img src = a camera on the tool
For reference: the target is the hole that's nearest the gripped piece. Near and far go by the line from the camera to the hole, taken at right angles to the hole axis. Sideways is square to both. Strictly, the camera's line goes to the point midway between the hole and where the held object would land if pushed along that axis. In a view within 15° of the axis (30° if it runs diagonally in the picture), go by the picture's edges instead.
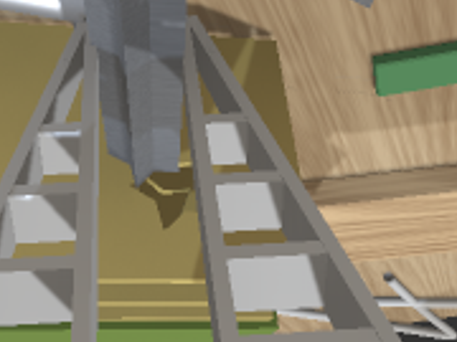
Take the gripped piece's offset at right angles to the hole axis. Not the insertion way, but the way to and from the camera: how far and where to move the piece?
2 mm closer to the camera
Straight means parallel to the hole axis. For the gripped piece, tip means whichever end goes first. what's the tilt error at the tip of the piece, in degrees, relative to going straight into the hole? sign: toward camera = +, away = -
-12°
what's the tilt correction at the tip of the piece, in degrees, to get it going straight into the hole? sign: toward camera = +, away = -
+12°
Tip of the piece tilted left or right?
Right
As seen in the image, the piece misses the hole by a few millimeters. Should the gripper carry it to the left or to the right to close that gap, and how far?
To the right, 9 mm
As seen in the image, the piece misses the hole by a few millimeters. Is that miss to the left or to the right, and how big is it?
To the left, 9 mm
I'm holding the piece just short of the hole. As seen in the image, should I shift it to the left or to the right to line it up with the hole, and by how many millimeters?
To the right, 9 mm
